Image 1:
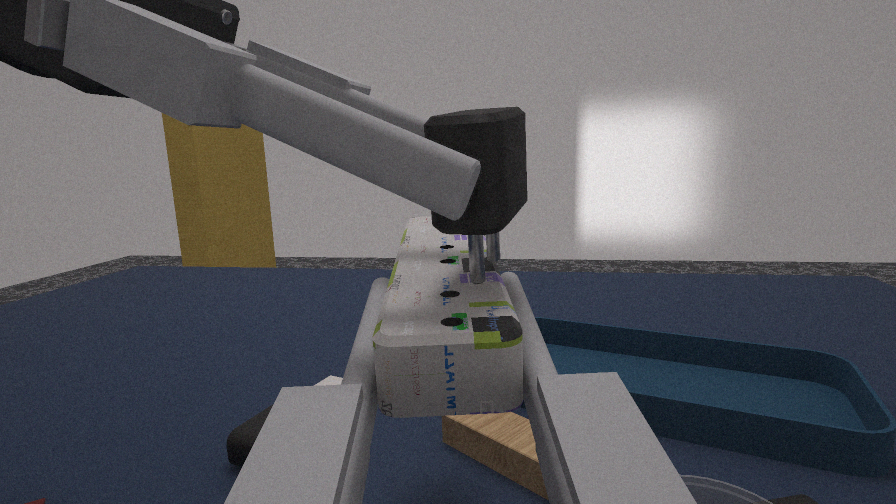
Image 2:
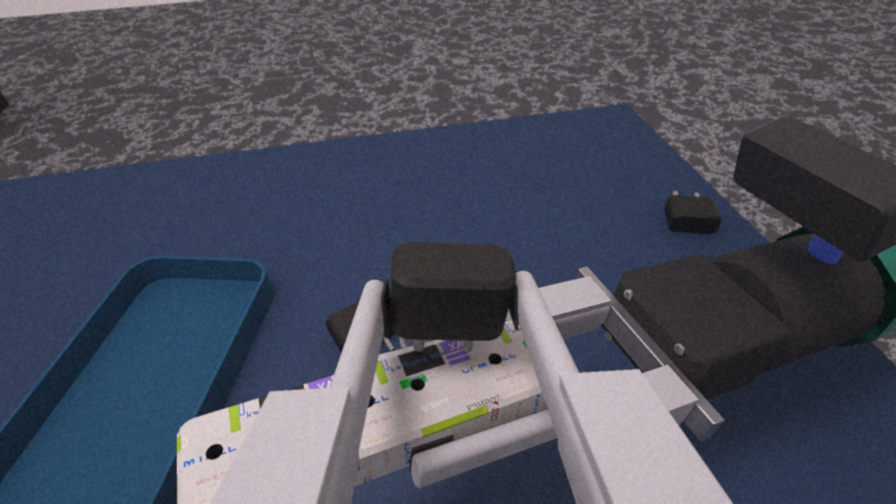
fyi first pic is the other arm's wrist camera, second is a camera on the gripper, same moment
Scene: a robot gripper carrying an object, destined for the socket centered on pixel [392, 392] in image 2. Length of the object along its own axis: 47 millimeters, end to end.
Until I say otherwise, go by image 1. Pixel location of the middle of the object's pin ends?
[486, 270]
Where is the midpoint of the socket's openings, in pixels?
[447, 253]
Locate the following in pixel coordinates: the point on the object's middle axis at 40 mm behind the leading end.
[479, 137]
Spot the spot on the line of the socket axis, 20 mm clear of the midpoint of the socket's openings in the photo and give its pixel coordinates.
[444, 197]
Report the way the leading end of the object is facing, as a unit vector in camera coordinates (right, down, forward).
[0.07, 0.95, 0.30]
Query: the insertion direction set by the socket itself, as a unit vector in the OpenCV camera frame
[0.04, 0.96, 0.26]
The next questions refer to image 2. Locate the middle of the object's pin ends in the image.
[442, 348]
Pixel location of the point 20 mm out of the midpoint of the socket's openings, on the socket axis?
[390, 359]
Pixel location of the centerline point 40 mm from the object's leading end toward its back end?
[452, 276]
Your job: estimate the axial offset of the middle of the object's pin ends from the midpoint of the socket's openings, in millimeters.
1 mm
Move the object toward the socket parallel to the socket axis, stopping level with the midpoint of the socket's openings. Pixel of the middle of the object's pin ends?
[442, 349]
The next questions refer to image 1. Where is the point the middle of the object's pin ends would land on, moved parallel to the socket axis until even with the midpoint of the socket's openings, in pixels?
[486, 273]
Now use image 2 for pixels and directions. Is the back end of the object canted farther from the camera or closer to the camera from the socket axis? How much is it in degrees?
closer, 1 degree
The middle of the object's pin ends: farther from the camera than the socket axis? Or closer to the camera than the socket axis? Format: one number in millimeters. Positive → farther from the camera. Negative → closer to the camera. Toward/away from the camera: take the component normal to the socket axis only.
19
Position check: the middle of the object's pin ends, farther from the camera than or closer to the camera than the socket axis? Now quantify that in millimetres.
farther, 19 mm
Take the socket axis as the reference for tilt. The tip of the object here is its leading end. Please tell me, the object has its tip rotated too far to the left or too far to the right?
Too far to the left.
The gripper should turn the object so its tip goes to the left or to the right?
So the tip goes to the right.
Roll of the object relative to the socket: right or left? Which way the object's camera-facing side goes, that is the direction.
left
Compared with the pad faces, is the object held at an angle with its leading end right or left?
left
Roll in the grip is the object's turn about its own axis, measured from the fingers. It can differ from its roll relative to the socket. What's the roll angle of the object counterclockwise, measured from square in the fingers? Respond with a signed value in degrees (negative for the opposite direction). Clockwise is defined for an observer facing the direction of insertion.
0
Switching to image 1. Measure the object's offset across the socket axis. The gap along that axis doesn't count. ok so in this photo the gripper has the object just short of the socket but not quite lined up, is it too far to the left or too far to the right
too far to the right
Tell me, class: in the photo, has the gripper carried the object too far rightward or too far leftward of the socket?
It has carried it too far rightward.
